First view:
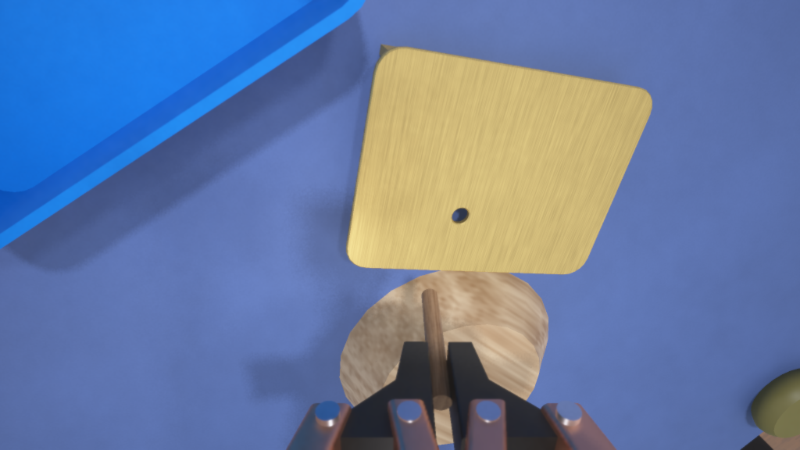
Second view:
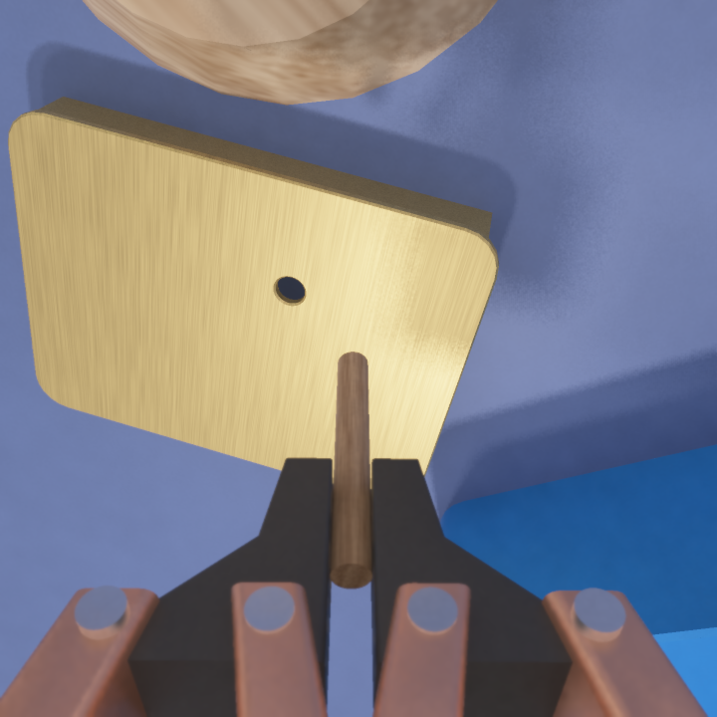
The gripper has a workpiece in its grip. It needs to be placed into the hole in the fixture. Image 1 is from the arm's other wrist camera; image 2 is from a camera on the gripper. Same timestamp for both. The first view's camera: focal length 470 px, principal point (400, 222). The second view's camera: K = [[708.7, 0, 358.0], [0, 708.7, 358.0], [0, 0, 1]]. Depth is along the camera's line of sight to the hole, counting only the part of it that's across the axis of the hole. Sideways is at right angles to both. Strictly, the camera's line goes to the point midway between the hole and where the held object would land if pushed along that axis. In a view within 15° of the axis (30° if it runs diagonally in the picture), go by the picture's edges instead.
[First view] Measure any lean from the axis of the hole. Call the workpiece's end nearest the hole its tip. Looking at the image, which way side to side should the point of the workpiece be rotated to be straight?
Left
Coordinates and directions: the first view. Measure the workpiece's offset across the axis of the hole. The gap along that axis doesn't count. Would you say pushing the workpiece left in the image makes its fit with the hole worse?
Yes
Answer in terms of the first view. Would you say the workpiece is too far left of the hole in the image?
Yes
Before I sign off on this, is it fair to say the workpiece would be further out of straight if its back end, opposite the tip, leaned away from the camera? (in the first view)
No
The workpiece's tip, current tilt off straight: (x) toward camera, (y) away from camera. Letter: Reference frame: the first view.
y
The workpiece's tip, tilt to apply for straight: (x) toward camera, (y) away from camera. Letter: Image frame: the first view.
x
